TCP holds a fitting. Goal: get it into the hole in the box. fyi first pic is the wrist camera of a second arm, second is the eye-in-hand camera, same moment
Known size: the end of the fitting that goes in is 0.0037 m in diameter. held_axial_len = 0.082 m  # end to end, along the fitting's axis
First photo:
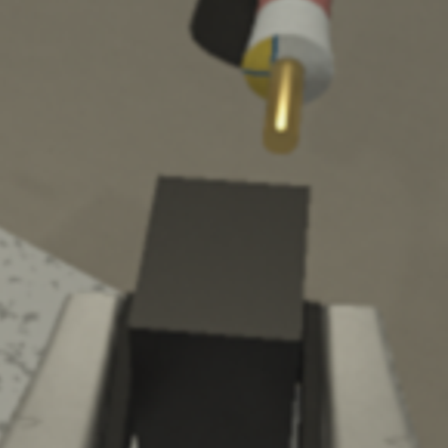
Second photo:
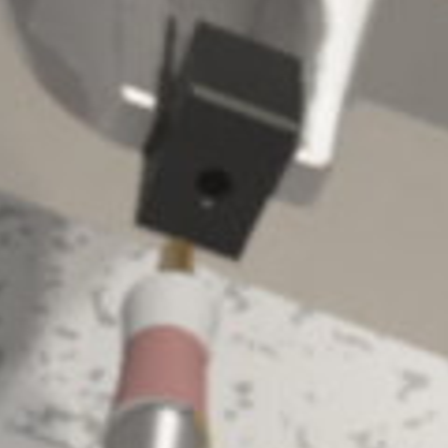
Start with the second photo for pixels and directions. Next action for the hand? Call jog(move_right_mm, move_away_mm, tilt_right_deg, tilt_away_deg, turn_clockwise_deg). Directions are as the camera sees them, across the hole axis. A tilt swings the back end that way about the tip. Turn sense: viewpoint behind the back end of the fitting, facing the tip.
jog(3.3, 1.0, 1, 0, 0)
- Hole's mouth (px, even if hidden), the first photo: (231, 255)
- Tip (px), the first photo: (280, 142)
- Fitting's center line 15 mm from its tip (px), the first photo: (289, 51)
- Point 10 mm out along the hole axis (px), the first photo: (241, 180)
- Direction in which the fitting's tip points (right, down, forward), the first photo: [-0.11, 0.69, -0.71]
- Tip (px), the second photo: (177, 253)
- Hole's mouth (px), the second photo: (213, 187)
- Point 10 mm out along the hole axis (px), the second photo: (210, 233)
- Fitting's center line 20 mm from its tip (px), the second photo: (164, 365)
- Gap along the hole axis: 16.2 mm
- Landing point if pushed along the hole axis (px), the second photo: (184, 177)
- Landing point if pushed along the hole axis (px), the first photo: (269, 259)
